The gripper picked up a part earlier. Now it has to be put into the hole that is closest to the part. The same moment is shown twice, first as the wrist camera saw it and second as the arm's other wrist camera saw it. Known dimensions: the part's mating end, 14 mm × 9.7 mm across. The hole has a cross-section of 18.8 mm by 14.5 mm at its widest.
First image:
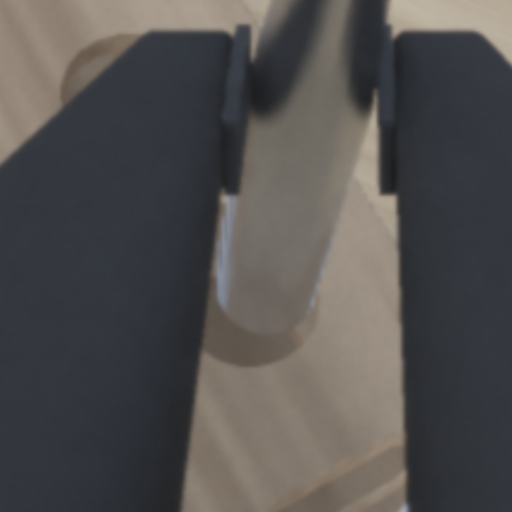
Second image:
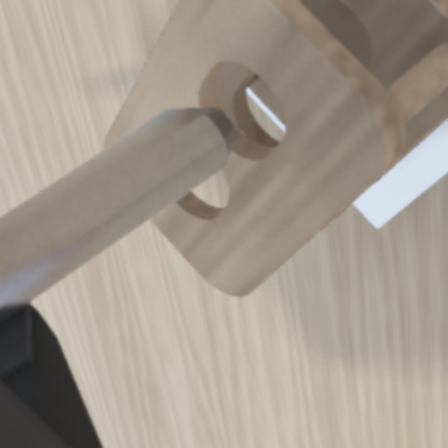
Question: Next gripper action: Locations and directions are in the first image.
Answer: Swing the part's rear end 3 degrees to the left, pivoting on its leading end. Twist it 31 degrees anticlockwise, as seen from its rear end. Move the part 2.3 mm to the left and 3.1 mm away from the viewer. Then push it straight in.
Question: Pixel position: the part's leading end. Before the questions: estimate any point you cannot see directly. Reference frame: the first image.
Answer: [262, 284]
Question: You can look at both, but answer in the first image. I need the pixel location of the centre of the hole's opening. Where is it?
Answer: [240, 282]
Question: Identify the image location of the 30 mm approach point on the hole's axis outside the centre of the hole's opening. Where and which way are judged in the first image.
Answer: [250, 148]
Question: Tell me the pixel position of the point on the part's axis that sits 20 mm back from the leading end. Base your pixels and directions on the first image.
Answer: [285, 191]
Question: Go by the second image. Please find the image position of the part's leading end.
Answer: [213, 125]
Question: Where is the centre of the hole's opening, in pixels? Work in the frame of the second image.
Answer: [240, 111]
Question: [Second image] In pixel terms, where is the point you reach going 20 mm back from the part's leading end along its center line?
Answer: [105, 198]
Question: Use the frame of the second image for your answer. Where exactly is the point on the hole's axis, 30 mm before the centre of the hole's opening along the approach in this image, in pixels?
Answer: [90, 229]
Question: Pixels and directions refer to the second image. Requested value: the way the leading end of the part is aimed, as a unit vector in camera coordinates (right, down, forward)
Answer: [0.77, -0.51, 0.39]
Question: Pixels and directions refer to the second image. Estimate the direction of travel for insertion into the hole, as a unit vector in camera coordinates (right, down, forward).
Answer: [0.73, -0.56, 0.39]
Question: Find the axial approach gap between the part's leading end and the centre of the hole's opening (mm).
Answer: 7.3 mm
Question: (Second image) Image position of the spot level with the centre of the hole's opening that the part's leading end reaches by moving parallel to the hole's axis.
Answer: [248, 98]
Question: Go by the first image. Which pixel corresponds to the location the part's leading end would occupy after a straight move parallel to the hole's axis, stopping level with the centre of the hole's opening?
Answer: [260, 312]
